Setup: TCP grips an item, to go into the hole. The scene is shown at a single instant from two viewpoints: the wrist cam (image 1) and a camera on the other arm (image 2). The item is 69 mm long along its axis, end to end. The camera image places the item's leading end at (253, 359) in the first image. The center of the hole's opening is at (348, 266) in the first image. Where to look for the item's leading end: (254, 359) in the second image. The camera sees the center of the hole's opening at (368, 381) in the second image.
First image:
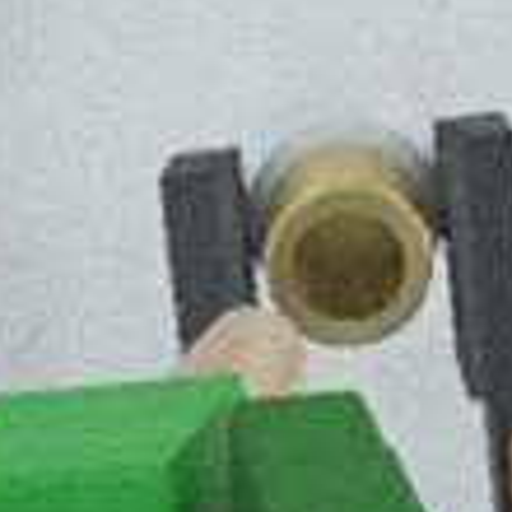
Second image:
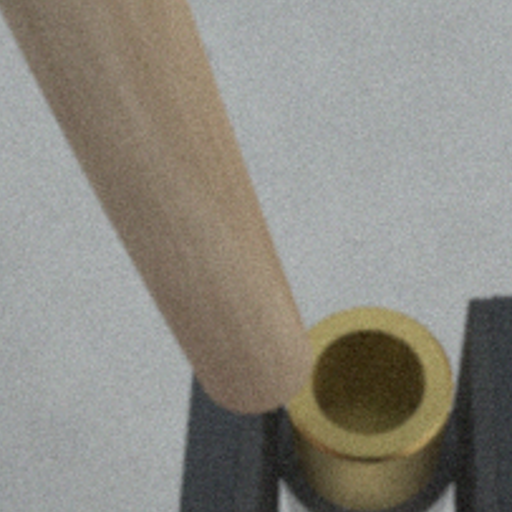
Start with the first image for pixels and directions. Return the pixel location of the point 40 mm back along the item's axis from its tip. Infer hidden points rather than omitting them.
(142, 495)
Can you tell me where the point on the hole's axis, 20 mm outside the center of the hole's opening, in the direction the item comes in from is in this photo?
(354, 339)
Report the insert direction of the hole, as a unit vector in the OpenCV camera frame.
[0.10, -0.36, 0.93]
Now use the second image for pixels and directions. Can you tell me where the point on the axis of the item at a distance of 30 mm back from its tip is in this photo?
(112, 44)
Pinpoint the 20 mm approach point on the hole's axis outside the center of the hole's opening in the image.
(370, 263)
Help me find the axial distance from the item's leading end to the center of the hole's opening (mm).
11.5 mm
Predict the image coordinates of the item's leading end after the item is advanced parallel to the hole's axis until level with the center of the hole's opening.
(267, 416)
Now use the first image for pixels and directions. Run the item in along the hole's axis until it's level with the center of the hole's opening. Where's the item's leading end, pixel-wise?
(255, 317)
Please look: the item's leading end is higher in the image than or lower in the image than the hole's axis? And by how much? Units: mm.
Lower, 3.8 mm
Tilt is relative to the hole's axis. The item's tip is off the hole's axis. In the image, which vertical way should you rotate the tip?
Up
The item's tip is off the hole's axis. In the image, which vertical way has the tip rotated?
Down
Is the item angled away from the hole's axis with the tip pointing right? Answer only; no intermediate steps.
Yes
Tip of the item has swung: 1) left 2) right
2
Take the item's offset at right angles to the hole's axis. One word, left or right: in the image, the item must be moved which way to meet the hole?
right
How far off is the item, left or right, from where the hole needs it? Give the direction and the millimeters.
6.5 mm left
